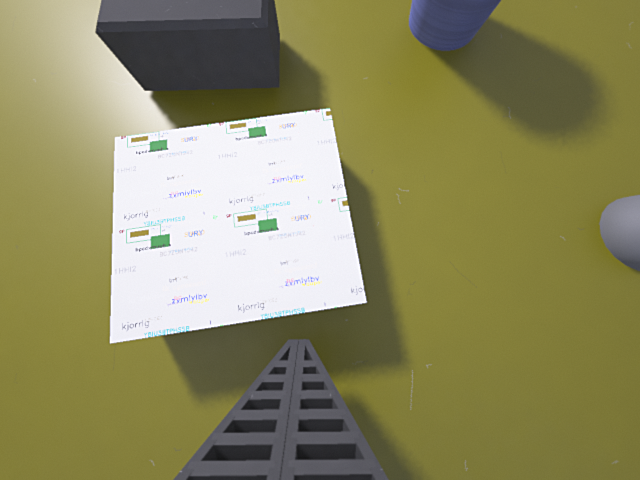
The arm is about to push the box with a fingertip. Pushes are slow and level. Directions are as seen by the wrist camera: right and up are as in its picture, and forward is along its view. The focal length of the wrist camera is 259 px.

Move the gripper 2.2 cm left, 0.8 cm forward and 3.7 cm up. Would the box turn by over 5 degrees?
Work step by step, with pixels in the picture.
The push goes from [299, 346] to [254, 261].
In the picture, it goes mostly up.
The center of mass is at [242, 224]. Projected to the push's height, it's at [234, 216].
The push's line passes through the center of mass.
Pushing up, through the center of mass, slides it with almost no turn.
Answer: No
